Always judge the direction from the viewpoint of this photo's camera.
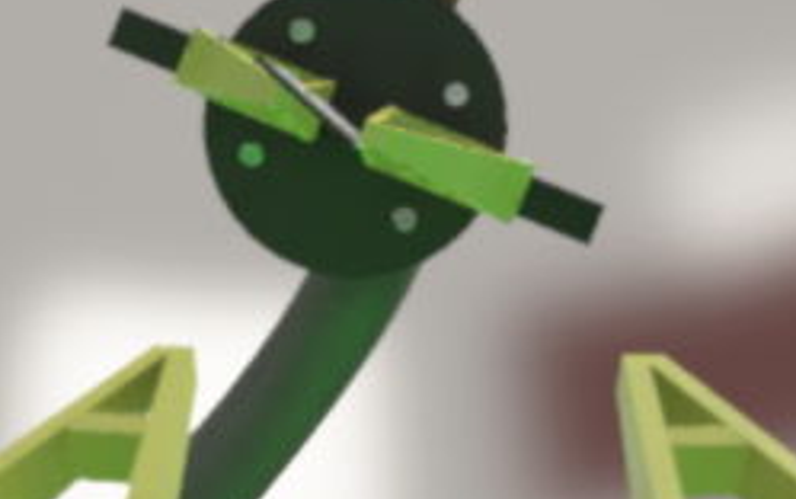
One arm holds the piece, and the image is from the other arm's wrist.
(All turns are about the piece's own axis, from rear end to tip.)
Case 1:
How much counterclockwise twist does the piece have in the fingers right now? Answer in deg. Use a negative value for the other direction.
-19.2
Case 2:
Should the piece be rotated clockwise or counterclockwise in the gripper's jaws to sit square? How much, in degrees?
19.2° counterclockwise
